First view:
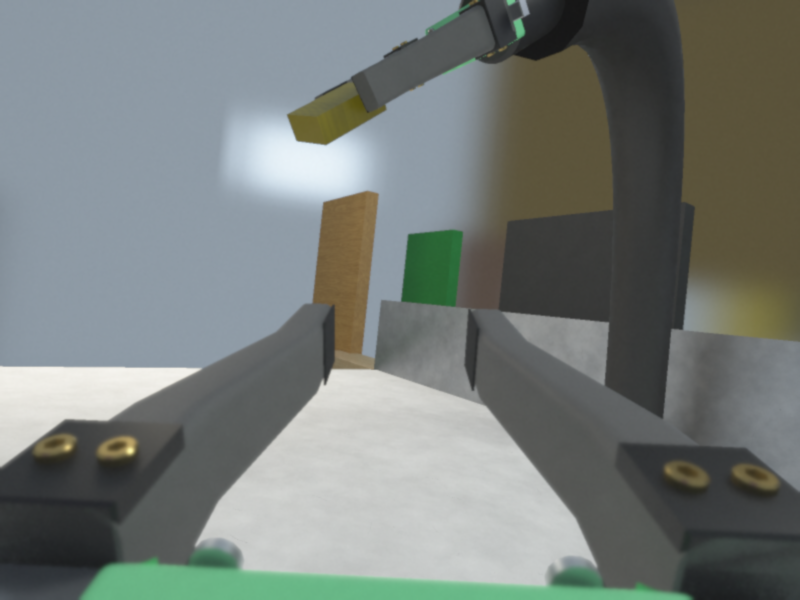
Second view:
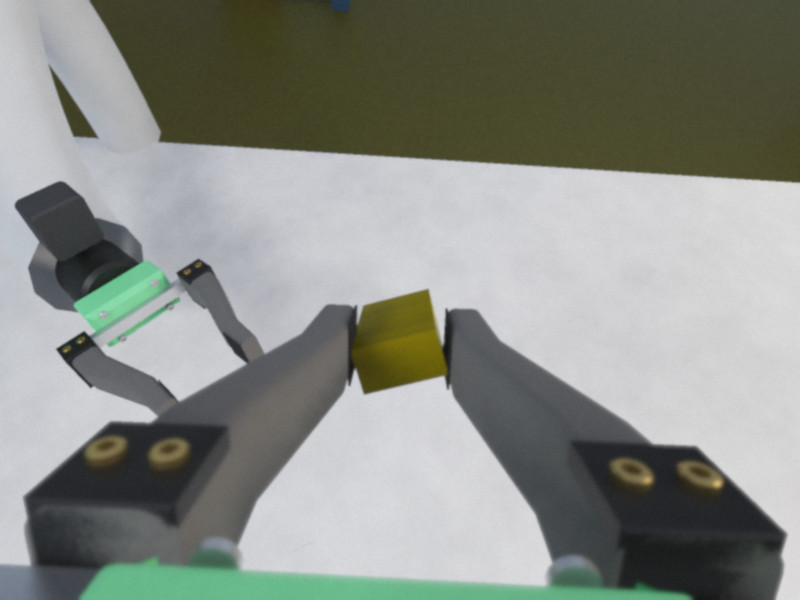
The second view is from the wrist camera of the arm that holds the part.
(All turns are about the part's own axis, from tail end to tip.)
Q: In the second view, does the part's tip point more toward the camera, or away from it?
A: away
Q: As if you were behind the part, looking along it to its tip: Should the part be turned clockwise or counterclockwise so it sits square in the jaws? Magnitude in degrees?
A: clockwise, 17°
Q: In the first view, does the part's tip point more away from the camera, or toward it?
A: toward
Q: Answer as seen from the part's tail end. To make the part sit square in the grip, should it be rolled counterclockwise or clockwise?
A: clockwise
